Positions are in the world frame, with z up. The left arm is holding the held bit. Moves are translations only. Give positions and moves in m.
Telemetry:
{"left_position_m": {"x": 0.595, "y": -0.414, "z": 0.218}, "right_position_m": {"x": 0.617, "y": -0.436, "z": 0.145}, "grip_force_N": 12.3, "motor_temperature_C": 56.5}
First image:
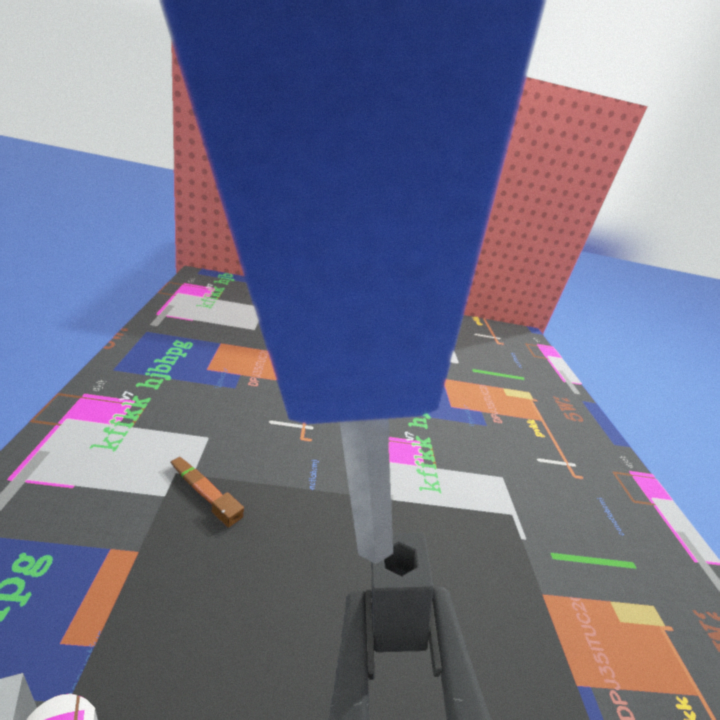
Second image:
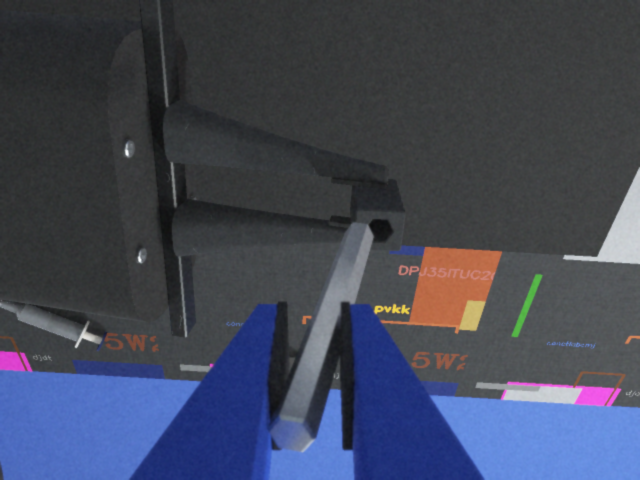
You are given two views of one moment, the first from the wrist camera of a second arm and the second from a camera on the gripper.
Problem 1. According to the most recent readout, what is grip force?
12.3 N
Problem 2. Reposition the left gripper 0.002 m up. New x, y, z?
{"x": 0.595, "y": -0.414, "z": 0.220}
